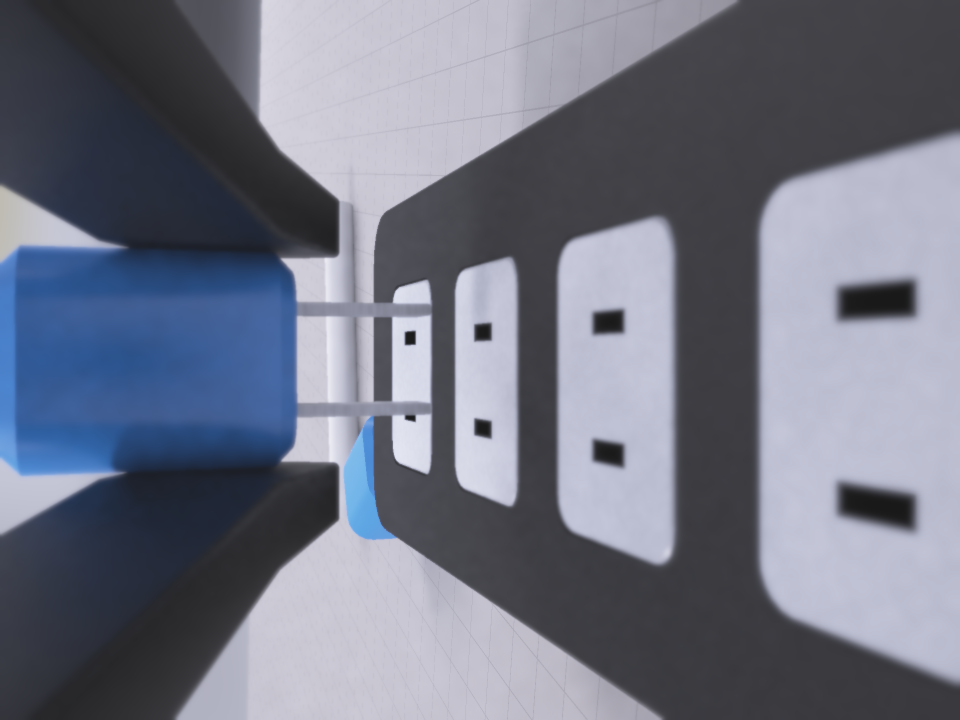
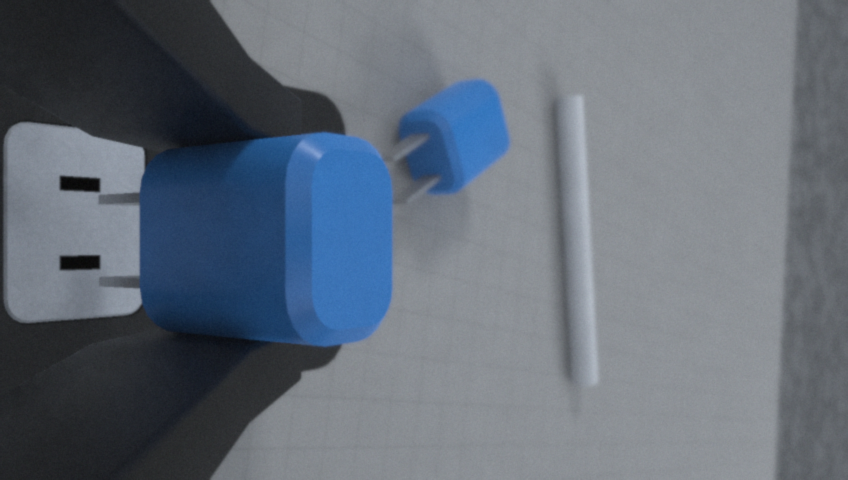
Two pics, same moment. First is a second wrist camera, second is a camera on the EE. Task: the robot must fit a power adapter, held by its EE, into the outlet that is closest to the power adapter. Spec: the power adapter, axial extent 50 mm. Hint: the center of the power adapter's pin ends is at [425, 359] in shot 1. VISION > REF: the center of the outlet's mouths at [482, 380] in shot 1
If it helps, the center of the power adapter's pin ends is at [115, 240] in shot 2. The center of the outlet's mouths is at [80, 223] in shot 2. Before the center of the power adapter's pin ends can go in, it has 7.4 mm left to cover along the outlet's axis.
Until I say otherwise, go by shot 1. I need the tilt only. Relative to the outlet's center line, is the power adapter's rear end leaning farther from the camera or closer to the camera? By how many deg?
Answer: 0°
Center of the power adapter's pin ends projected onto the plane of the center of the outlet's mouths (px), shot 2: [88, 240]
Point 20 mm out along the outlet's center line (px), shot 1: [332, 381]
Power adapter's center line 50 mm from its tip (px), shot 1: [6, 360]

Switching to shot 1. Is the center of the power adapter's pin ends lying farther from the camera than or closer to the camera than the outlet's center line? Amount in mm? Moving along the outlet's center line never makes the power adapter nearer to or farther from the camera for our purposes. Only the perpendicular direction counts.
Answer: Farther, 1.4 mm

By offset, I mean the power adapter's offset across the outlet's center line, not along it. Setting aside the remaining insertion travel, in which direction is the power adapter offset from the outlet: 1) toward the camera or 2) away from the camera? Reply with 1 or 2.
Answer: 2
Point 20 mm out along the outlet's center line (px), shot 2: [156, 221]
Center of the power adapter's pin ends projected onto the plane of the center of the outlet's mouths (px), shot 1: [479, 359]
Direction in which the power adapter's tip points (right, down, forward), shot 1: [0.95, 0.00, 0.33]

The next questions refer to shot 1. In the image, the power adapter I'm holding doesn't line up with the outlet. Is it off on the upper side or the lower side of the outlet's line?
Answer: upper

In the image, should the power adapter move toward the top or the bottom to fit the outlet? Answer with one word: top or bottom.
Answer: bottom

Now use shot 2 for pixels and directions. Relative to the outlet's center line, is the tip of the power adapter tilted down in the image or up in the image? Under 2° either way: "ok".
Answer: ok

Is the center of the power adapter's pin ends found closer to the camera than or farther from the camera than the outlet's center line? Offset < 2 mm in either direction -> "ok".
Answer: ok

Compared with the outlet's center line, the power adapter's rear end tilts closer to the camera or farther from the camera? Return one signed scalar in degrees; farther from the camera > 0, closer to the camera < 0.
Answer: 0
